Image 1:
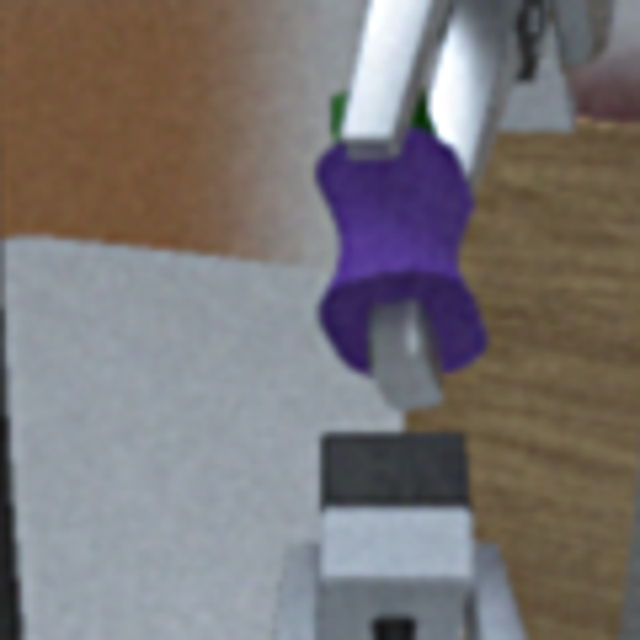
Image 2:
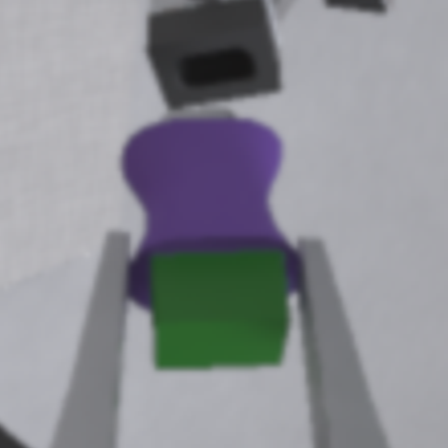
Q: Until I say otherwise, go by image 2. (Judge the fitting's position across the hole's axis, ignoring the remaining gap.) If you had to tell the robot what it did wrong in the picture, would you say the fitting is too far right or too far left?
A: I'd say it's too far left.
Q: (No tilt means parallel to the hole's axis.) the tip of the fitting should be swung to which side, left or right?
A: right
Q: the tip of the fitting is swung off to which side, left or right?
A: left
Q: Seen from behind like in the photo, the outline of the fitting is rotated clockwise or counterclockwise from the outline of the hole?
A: clockwise
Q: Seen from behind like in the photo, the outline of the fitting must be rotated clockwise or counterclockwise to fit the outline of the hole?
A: counterclockwise
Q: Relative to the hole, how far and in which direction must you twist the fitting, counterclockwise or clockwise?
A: Twist it 16° counterclockwise.
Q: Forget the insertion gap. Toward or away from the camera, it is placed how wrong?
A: Too much toward the camera
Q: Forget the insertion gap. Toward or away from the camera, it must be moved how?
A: Away from the camera
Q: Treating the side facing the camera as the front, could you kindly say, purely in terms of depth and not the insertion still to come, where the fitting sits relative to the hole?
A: In front of it
